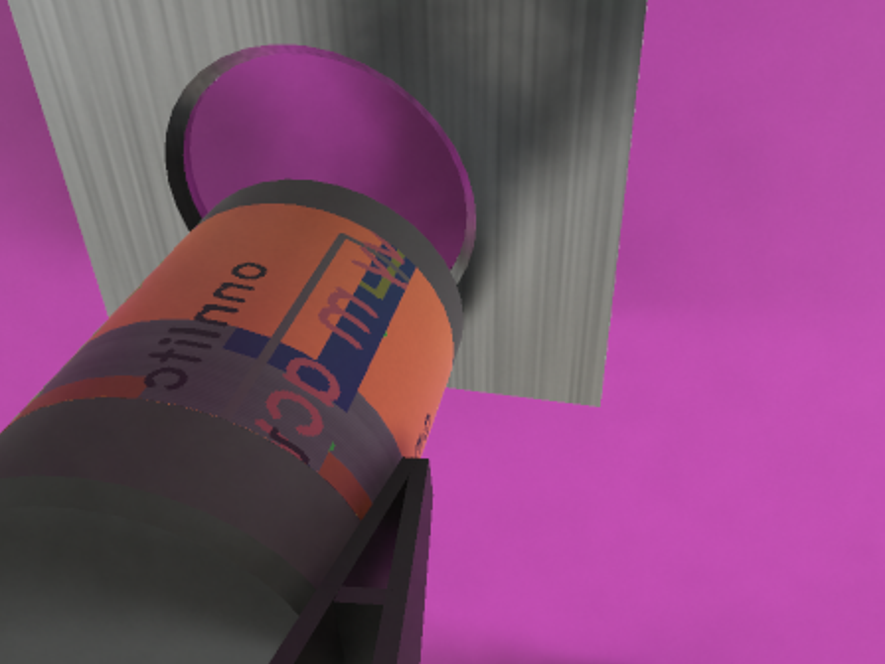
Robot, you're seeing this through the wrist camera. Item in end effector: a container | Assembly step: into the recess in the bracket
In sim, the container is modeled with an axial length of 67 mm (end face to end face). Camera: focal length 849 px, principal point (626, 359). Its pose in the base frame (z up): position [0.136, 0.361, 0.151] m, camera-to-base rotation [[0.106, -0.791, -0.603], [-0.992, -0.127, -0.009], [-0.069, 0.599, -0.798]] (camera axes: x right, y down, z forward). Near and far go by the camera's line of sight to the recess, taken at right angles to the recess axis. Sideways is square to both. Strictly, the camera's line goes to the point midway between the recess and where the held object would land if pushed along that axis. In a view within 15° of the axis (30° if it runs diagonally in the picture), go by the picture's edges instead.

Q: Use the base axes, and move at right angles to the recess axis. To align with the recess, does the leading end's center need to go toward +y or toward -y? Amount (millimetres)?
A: +y, 2.7 mm

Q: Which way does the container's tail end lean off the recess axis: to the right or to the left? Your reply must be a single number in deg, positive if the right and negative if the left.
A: 1

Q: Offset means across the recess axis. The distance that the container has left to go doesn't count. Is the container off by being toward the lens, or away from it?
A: Away from the lens, 10.1 mm.

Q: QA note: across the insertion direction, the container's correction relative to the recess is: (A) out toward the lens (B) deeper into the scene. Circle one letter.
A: A

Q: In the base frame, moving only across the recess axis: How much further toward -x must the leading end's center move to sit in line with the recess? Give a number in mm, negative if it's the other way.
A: -13.9

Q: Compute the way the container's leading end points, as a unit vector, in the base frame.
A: [0.01, 0.02, -1.00]

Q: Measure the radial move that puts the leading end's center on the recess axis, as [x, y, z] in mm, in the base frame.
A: [13.9, 2.7, 0.0]

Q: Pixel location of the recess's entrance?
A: (322, 202)

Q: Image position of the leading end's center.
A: (332, 297)

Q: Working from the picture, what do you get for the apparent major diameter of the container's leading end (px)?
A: 258 px

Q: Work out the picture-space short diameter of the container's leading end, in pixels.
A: 190 px

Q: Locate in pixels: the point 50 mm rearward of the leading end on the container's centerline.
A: (199, 521)

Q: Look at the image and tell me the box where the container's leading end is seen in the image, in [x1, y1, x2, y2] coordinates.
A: [207, 185, 453, 391]

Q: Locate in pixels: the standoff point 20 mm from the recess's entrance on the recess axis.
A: (274, 263)

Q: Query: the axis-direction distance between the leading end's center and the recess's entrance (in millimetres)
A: 7.3 mm

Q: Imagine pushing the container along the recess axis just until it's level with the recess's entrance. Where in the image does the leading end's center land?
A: (346, 275)
